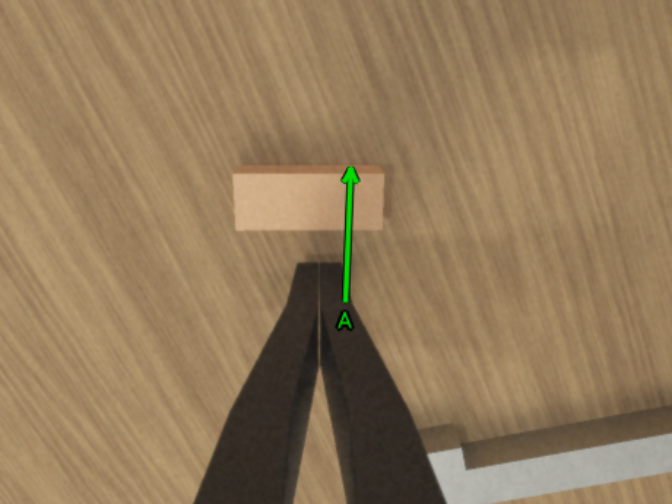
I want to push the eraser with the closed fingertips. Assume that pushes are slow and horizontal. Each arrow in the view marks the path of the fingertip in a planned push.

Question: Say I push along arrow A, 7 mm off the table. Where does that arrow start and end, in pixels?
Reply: From (345, 300) to (350, 169)

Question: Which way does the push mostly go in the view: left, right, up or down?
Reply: up

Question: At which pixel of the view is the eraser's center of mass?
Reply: (309, 197)

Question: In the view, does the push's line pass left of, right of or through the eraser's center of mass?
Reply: Right of it

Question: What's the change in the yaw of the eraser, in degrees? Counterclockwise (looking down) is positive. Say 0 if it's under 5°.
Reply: 55
